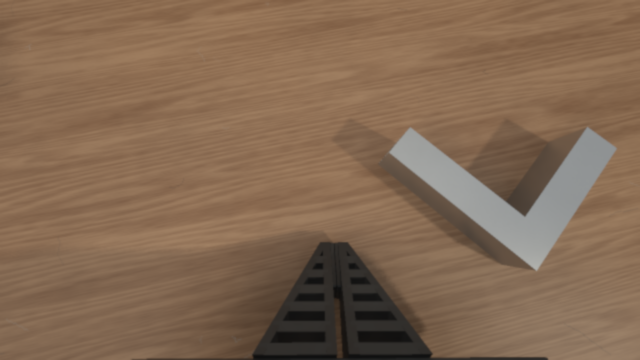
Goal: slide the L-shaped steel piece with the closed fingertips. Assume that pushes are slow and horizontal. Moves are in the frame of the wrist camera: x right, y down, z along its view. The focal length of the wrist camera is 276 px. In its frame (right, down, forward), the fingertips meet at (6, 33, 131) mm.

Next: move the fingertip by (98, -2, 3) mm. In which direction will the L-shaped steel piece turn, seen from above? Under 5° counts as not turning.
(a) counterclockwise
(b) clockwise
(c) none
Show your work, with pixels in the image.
The push goes from (333, 248) to (536, 243).
In the image, it goes mostly right.
The center of mass is at (496, 193). Projected to the push's height, it's at (490, 194).
The push's line passes below the center of mass.
Pushing right, below the center of mass, turns it counterclockwise.
Answer: a

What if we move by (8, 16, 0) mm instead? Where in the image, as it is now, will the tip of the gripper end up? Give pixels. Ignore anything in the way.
(350, 282)

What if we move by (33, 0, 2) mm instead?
(402, 248)

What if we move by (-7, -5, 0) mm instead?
(318, 239)

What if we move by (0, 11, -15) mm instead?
(335, 284)
